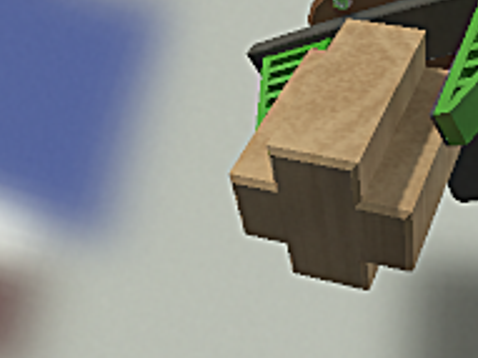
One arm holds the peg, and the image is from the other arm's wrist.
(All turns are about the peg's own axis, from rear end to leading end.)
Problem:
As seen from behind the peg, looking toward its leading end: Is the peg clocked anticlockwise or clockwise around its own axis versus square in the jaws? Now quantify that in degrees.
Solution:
Anticlockwise, 26°
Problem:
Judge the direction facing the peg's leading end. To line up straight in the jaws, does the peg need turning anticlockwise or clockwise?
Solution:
Anticlockwise
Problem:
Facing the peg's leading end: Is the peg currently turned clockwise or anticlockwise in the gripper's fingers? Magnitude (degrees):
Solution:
Clockwise, 26°
